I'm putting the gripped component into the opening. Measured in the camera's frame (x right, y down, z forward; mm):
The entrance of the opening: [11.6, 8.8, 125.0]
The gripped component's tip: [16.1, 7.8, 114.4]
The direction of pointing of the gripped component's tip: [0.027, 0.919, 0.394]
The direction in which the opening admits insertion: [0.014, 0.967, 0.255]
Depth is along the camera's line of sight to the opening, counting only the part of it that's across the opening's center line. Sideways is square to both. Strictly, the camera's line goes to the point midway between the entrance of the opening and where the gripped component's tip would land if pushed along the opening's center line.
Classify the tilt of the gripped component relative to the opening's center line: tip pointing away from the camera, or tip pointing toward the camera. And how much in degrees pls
Away, 8°
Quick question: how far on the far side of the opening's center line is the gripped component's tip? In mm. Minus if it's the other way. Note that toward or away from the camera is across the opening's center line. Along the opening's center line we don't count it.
-9.4
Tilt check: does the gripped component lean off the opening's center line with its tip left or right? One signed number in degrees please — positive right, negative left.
0
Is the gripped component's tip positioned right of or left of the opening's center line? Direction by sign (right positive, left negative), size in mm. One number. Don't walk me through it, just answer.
5.7
